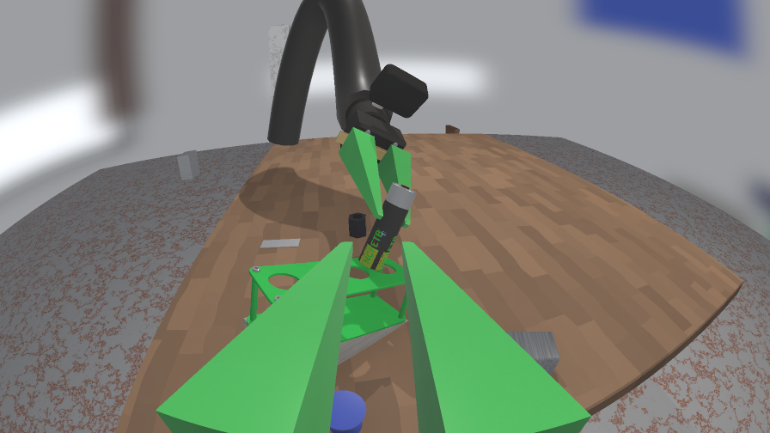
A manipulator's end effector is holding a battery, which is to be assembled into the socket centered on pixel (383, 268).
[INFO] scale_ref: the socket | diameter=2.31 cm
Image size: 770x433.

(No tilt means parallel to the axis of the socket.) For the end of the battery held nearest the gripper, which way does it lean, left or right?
right

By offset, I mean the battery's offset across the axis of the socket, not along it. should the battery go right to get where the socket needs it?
yes
